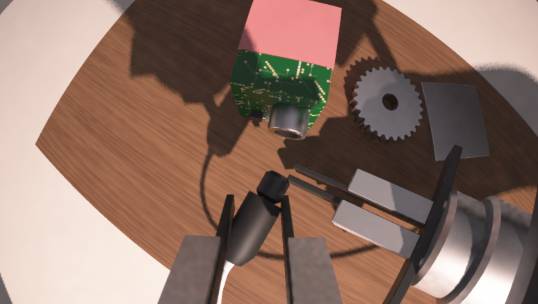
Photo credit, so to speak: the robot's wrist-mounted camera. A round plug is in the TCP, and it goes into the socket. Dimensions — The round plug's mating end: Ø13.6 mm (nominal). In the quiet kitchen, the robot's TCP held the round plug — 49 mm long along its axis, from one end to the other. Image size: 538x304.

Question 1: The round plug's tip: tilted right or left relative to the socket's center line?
right
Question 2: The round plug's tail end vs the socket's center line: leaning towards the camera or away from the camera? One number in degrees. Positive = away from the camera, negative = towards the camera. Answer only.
-1
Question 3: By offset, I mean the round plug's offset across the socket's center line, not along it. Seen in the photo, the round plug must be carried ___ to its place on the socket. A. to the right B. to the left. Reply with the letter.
B
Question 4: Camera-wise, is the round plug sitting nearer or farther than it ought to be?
nearer
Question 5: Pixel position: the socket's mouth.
(286, 134)
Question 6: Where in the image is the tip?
(279, 174)
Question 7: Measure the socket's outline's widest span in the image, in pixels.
24 px
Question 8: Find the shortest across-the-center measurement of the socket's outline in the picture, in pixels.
6 px
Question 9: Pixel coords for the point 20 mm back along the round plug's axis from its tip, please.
(259, 210)
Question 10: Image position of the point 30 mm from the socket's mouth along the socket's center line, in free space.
(275, 184)
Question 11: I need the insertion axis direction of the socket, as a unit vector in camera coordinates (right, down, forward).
[0.22, -0.97, 0.12]
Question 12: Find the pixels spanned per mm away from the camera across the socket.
0.4
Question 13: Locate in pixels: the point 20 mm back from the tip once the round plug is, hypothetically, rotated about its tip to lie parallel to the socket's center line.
(271, 214)
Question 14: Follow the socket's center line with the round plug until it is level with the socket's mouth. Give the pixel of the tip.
(290, 124)
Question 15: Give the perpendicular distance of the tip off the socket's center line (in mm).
21 mm
